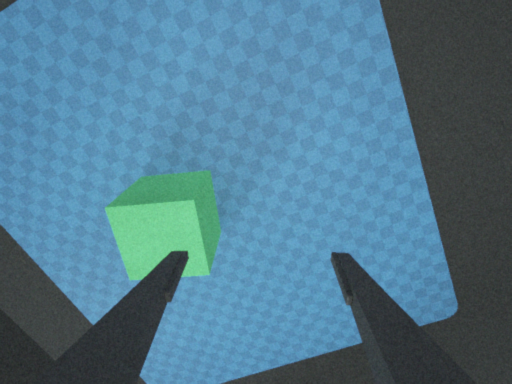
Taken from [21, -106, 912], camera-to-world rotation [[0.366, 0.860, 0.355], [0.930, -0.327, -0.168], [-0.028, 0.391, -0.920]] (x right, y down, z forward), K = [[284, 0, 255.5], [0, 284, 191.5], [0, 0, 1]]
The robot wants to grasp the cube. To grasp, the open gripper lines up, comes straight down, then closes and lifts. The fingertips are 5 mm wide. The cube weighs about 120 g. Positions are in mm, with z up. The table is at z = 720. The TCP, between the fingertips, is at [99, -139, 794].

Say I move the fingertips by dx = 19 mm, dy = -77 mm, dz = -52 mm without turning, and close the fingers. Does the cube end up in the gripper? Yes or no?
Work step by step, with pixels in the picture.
Open fingertips: [125, 263] and [220, 264]
Their height above the table: 22 mm
Way in: clear.
Between the pads: nothing. They close 7 mm to the side of it.
Answer: No
